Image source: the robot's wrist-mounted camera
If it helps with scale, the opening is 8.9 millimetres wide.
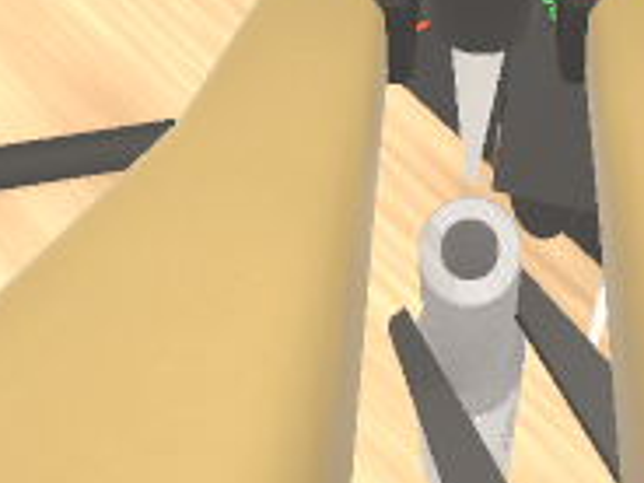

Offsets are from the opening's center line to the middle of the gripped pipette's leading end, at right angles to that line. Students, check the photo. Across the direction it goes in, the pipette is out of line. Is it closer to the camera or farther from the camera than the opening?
Farther
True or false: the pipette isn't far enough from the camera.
False
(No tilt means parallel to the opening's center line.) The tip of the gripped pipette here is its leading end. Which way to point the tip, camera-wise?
Away from the camera.
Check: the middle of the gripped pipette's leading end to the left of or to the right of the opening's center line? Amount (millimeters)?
Left, 0.1 mm
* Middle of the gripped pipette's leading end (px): (470, 179)
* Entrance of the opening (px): (469, 248)
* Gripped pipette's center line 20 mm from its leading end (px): (474, 109)
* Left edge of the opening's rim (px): (440, 248)
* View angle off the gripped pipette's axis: 24°
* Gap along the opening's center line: 20.2 mm
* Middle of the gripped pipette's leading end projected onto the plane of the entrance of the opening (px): (469, 231)
